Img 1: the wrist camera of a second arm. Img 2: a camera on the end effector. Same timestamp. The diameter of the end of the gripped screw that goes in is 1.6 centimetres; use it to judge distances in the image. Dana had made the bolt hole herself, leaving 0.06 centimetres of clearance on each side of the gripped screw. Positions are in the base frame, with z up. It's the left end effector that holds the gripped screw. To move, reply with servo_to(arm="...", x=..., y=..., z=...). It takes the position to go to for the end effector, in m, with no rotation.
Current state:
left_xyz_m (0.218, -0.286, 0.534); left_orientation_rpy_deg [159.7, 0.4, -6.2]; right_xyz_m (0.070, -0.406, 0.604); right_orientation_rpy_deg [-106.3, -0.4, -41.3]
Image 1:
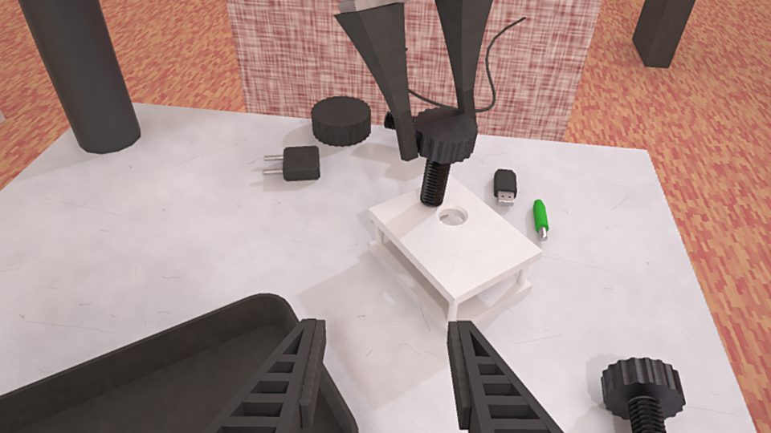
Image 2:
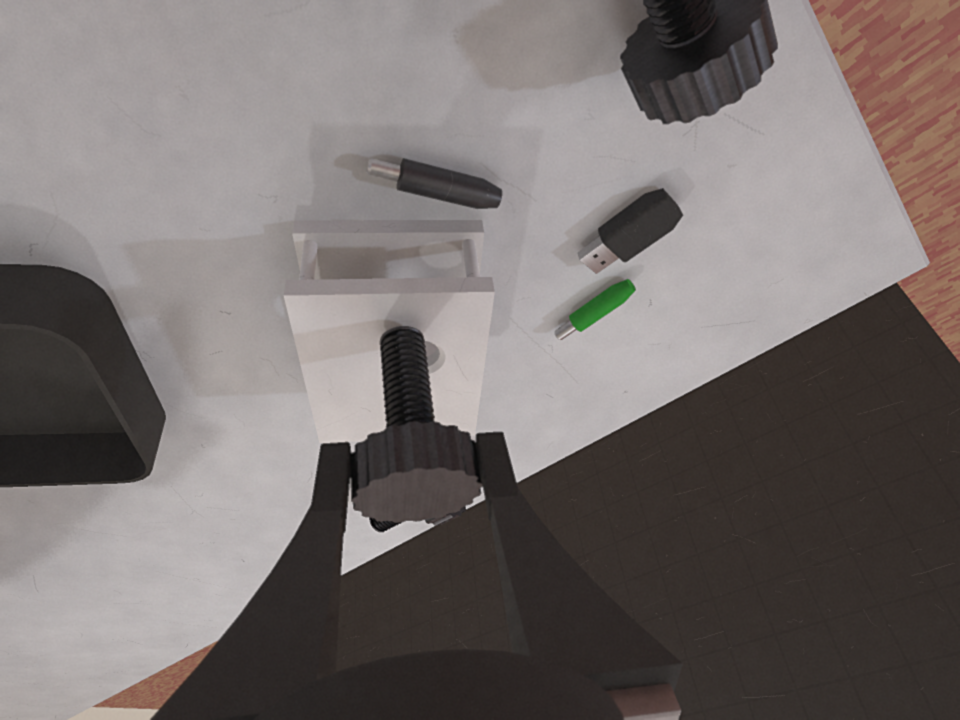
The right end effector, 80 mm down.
servo_to(arm="right", x=0.070, y=-0.406, z=0.524)
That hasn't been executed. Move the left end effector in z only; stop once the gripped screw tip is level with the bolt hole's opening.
servo_to(arm="left", x=0.218, y=-0.286, z=0.530)
